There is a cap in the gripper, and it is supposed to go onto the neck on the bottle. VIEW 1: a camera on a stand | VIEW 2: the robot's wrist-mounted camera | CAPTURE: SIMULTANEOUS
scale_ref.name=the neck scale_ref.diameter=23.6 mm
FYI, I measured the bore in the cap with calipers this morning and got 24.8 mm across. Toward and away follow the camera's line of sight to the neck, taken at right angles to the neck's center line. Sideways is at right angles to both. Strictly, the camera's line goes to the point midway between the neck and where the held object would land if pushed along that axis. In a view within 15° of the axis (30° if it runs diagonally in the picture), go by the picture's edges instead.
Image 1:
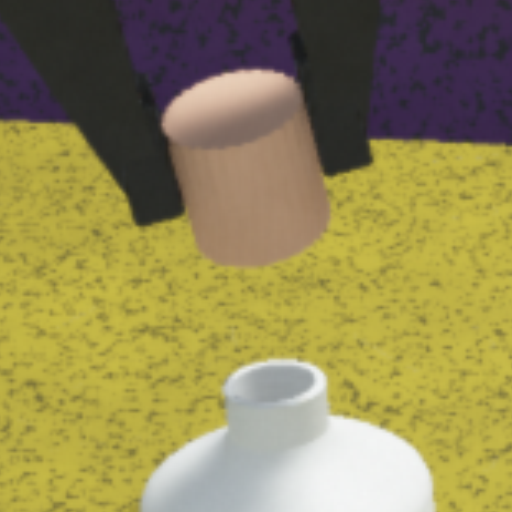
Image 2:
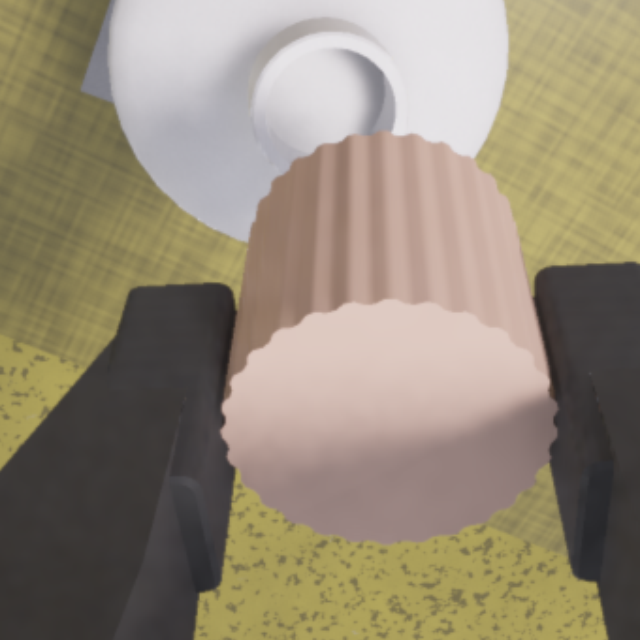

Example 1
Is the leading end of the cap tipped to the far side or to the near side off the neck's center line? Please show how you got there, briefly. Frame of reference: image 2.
Leading end at (382, 251)
20 mm back along its center line: (386, 364)
If it were straight, that would be at (415, 333)
The difference has a component of 20.9 px to the far side
At about 8.86 px/mm, that's 20.9 / 8.86 = 2.4 mm
Its rear end leans asin(2.4 / 20) = 7° that way, so its leading end points to the near side
Answer: Near side
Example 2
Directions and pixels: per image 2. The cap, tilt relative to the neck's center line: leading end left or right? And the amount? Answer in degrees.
11 degrees right
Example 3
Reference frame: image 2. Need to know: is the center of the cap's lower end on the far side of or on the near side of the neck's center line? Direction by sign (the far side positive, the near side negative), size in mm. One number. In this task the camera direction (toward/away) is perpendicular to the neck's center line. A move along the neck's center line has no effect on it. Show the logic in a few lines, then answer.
Image 2: leading end at (382, 251), neck at (331, 113)
Image 1: leading end at (263, 226), neck at (274, 382)
Let g be the gap along the axis, d the offset away from image 2's camera, and s the offset to the right in image 2
s ≈ -0.5 mm
In image 2 it looks 16.4 mm out along the axis: 0.3 g + 0.96 d + 0.01 s = 16.4
In image 1 it looks 33.8 mm out along the axis: 0.9 g - 0.42 d + 0.16 s = 33.8
Solving: g = 39.8 mm, d = 4.6 mm
Answer: +4.6
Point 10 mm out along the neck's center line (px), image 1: (270, 342)
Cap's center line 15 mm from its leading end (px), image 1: (247, 168)
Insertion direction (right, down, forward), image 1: [0.07, 0.85, 0.52]
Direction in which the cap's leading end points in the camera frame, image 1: [0.19, 0.73, 0.66]
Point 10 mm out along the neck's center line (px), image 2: (339, 134)
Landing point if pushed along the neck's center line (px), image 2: (339, 144)
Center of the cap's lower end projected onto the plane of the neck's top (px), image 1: (280, 391)
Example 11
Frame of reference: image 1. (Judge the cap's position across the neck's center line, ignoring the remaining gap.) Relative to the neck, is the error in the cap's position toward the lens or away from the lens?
Toward the lens
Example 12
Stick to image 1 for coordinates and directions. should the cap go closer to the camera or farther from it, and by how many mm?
farther from the camera, 4.6 mm
